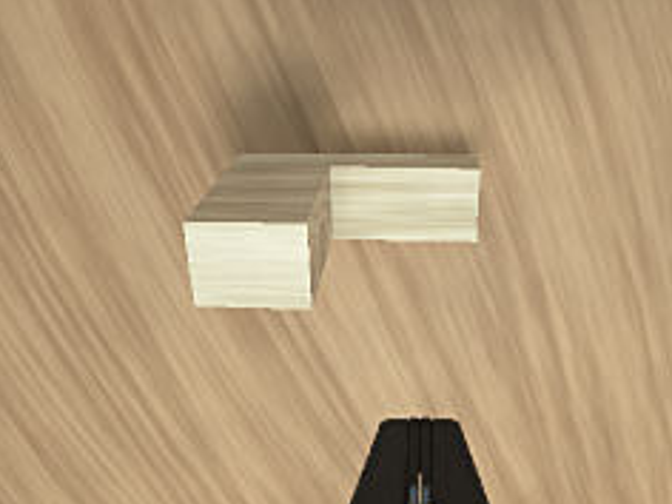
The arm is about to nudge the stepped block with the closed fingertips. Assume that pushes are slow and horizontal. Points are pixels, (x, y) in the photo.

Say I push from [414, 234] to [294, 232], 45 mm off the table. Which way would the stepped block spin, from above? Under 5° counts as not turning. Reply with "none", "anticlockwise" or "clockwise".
none
